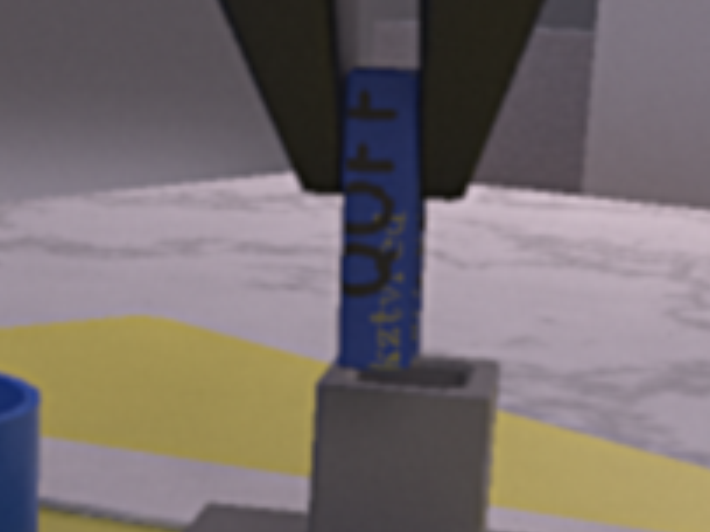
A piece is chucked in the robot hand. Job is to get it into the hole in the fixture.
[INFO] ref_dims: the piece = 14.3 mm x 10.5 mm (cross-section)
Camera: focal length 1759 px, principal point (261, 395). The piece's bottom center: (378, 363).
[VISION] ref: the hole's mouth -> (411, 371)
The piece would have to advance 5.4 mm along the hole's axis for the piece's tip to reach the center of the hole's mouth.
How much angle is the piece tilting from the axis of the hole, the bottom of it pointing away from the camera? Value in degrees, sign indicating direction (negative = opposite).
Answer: -2
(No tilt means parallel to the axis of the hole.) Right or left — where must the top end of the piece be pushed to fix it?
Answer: It must be pushed to the right.
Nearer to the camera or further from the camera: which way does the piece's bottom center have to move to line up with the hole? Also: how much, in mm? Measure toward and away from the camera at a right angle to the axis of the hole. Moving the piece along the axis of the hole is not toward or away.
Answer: Hard to tell from this view: somewhere between 20 mm further and 32 mm further. I'd look again from closer, or from another side.
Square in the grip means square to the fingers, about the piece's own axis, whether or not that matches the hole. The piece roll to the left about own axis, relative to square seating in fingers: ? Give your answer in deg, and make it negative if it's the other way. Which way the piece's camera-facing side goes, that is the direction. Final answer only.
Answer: 0
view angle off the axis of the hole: 78°
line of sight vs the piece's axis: 80°
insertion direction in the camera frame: [-0.05, 0.97, 0.22]
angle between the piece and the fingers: 20°
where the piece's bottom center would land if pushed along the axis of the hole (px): (376, 400)
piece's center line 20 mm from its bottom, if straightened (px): (388, 226)
